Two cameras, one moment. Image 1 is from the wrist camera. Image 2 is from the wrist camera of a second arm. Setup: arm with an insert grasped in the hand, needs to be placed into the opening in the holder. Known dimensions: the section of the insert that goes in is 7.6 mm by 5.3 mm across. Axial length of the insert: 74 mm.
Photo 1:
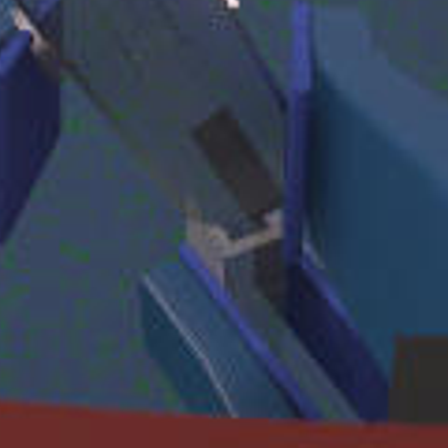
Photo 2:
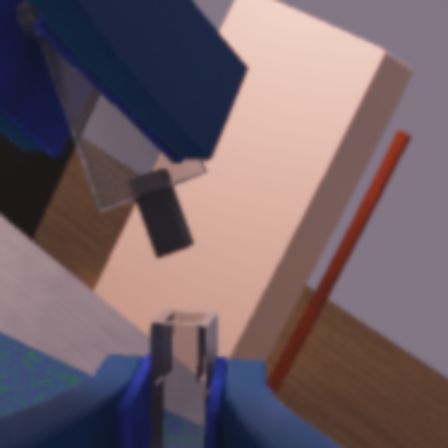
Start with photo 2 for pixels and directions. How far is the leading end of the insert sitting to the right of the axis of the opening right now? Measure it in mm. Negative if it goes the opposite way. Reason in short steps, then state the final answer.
Tip at (176, 251), opening at (185, 317)
Gap along the axis ≈ 12.2 mm
Pushed straight in, it lands at (174, 324)
Its miss has a component of 10.6 px to the left
Scale that way ≈ 5.93 px/mm
Offset = 10.6 / 5.93 = 1.8 mm
=> -1.8
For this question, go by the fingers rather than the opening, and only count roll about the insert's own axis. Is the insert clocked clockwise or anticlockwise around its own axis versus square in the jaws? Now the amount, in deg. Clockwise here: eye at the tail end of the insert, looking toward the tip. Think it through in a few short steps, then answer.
Across its tip, its midline runs from (161, 257) to (191, 246)
Square in the fingers, that would run from (165, 255) to (187, 247)
So it's rolled about 32° anticlockwise
=> 32 degrees anticlockwise
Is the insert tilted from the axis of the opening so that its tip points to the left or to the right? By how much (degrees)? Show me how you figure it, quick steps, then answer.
Tip at (176, 251)
20 mm back along its center line: (134, 136)
If it were straight, that would be at (178, 128)
The difference has a component of 44.0 px to the left
At about 6.12 px/mm, that's 44.0 / 6.12 = 7.2 mm
Its tail end leans asin(7.2 / 20) = 21° that way, so its tip points to the right
=> 21 degrees right
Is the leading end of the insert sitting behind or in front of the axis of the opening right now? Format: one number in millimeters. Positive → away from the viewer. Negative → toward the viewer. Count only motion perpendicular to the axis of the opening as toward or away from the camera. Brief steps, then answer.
Photo 2: tip at (176, 251), opening at (185, 317)
Photo 1: tip at (257, 192), opening at (238, 212)
Let g be the gap along the axis, d the offset away from photo 2's camera, and s the offset to the right in photo 2
s ≈ -1.8 mm
In photo 2 it looks 10.7 mm out along the axis: 0.98 g + 0.2 d = 10.7
In photo 1 it looks 2.3 mm across the axis (right is positive): -0.61 d + 0.79 s = 2.3
Solving: g = 12.2 mm, d = -6.1 mm
=> -6.1
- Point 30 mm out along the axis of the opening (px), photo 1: (243, 61)
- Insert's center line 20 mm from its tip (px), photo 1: (201, 112)
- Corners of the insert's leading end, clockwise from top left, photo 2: (156, 259), (165, 254), (194, 244), (187, 248)
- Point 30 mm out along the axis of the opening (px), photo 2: (188, 141)
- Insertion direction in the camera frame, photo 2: [-0.02, 1.00, 0.07]
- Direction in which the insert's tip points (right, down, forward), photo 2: [0.34, 0.94, -0.04]
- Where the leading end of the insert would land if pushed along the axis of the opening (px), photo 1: (255, 249)
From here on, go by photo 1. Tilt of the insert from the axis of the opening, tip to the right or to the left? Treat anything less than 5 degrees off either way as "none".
Right
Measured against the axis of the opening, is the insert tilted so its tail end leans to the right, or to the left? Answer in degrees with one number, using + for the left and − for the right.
20
